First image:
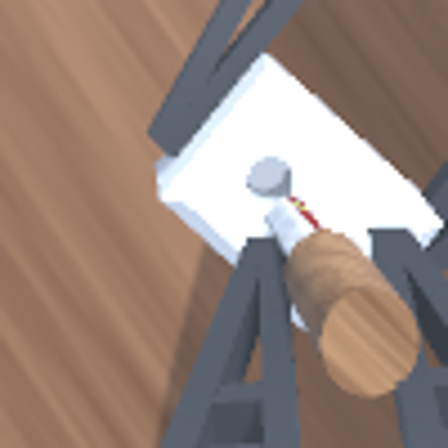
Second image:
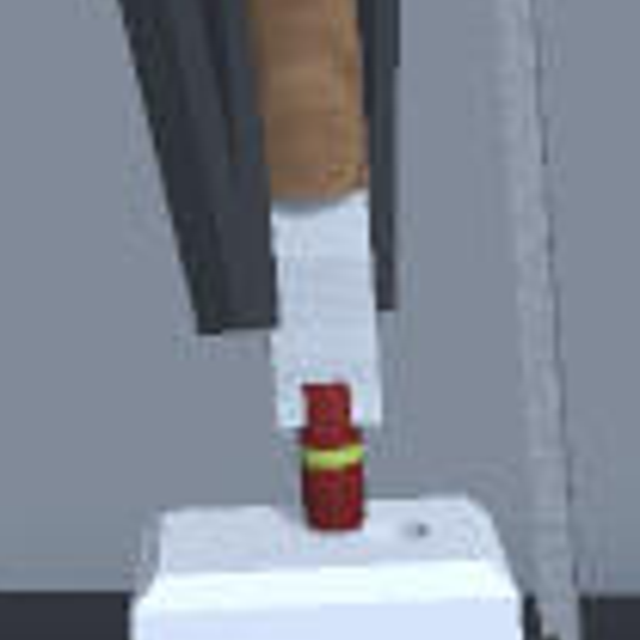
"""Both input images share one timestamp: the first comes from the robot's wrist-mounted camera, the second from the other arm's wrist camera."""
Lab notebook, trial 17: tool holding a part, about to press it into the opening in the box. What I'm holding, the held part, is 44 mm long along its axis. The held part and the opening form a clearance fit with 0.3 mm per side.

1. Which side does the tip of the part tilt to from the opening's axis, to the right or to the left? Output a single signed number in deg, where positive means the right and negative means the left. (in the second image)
1
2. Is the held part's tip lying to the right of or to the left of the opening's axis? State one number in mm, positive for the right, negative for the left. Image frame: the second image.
-4
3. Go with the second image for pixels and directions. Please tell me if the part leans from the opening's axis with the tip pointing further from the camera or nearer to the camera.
Further
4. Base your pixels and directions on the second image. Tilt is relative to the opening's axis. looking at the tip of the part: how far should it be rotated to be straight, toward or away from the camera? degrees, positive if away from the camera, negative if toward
-3°
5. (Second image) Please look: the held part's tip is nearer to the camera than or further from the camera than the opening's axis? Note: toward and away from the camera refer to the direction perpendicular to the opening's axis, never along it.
Further
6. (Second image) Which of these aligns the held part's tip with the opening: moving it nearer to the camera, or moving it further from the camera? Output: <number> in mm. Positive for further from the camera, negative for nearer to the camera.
-1
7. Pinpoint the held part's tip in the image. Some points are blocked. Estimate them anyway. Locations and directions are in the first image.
(288, 216)
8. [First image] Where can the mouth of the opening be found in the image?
(270, 181)
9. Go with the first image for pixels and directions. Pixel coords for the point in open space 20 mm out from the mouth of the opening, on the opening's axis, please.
(291, 230)
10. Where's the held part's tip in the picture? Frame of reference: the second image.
(336, 524)
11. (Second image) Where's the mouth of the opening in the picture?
(392, 531)
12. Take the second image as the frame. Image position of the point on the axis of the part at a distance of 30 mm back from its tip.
(305, 94)
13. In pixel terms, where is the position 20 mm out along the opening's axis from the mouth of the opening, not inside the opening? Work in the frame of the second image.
(374, 239)
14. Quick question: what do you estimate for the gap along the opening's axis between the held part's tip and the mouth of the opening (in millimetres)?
0 mm
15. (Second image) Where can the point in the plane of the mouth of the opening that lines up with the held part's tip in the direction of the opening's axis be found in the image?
(336, 528)
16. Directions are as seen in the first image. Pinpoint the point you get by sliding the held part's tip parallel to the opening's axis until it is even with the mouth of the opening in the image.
(288, 216)
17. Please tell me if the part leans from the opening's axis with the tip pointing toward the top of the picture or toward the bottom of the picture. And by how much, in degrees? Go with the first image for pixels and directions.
Down, 1°
